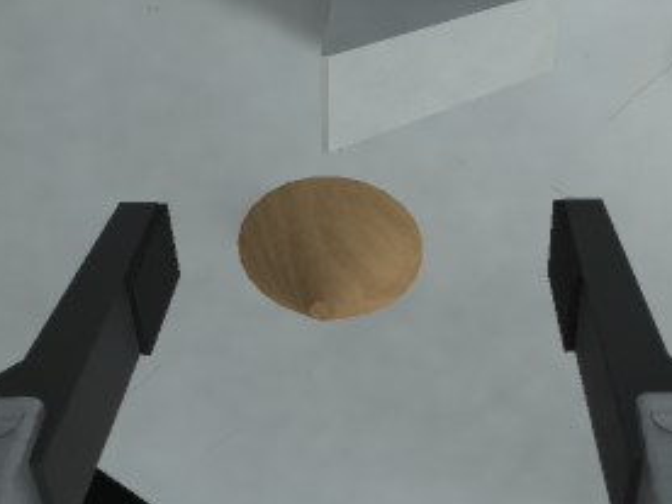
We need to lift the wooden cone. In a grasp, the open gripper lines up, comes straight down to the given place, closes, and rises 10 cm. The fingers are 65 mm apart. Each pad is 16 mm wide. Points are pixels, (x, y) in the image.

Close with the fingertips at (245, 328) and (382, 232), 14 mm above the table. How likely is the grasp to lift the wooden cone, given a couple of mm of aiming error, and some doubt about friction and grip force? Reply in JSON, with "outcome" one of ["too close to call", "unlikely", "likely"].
{"outcome": "unlikely"}
